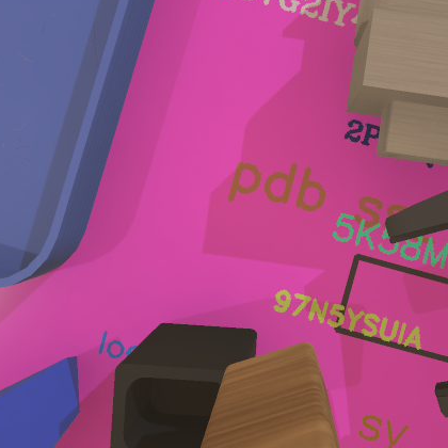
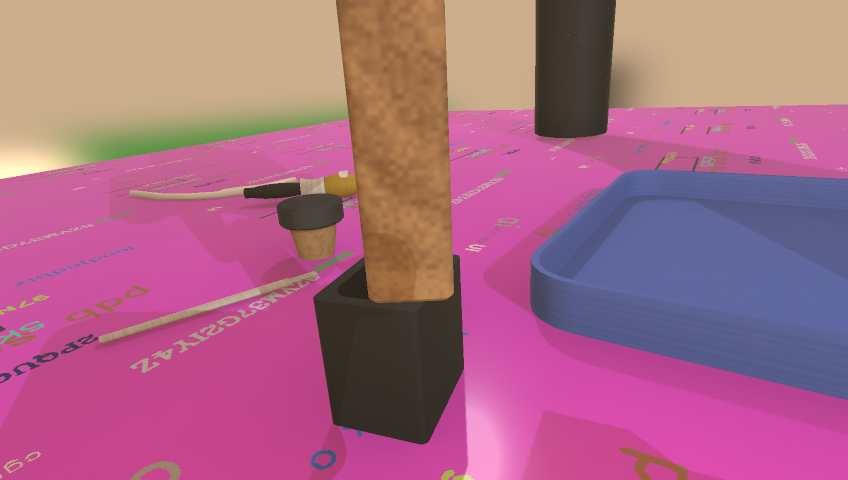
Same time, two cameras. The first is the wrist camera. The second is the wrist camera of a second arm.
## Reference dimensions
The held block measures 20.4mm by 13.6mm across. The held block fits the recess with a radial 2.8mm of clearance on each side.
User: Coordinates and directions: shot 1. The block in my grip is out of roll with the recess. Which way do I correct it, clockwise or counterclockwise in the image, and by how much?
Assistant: Clockwise, by 20°.
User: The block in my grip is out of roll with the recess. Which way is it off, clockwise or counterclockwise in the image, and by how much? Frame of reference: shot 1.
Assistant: Counterclockwise, by 20°.
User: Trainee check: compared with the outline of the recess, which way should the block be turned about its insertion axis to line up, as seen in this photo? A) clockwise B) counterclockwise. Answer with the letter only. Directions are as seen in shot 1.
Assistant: A
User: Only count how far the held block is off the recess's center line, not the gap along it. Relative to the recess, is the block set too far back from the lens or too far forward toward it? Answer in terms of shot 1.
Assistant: Too far forward toward the lens, 22 mm.
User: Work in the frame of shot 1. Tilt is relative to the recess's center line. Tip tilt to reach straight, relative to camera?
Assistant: 2° toward the camera.
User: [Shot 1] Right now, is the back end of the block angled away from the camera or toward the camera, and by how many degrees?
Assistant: Toward the camera, 2 degrees
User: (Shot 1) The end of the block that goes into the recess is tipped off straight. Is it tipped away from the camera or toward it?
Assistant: away
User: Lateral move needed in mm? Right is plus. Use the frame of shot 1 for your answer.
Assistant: -19 mm
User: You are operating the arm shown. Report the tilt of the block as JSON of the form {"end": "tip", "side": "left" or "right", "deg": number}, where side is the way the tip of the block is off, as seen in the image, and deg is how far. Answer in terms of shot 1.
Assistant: {"end": "tip", "side": "left", "deg": 2}
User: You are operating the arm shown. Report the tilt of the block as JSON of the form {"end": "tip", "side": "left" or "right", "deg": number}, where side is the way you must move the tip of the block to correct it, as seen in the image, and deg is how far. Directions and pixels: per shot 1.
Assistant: {"end": "tip", "side": "right", "deg": 2}
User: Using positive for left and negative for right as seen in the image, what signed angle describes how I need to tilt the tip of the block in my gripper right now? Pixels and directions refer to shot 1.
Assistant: -2°
